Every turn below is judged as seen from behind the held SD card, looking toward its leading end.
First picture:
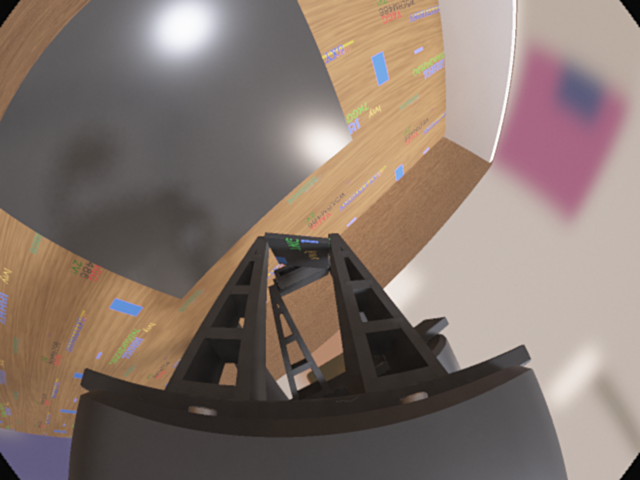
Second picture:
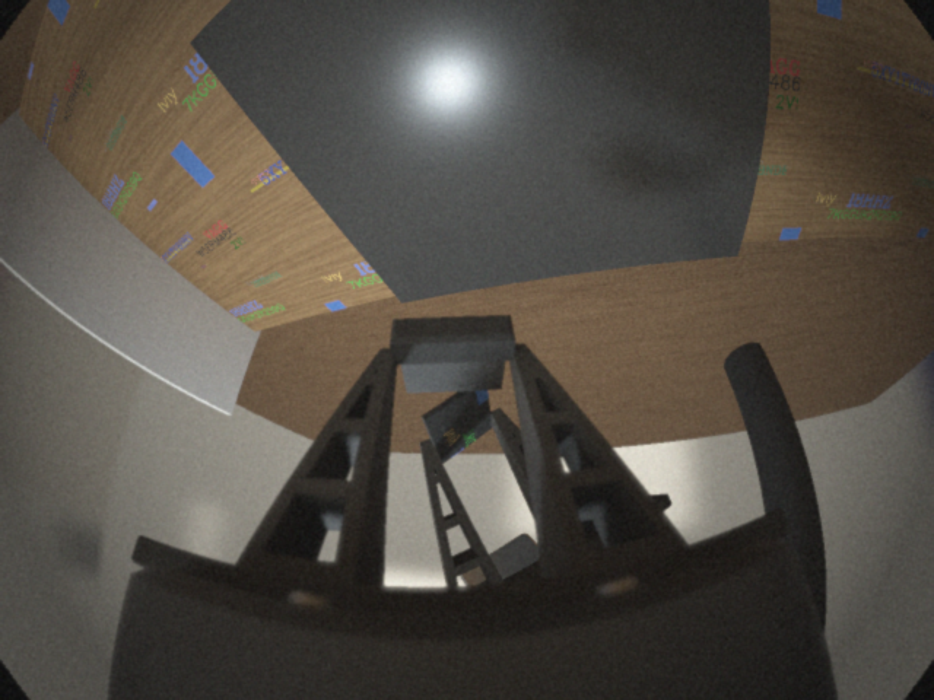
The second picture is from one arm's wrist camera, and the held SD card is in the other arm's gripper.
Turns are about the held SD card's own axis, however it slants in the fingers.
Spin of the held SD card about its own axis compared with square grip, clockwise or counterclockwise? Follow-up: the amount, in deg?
Clockwise, 10.4°
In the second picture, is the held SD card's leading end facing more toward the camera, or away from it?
Toward
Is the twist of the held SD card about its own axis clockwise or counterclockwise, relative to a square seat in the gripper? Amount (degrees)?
Clockwise, 10.4°
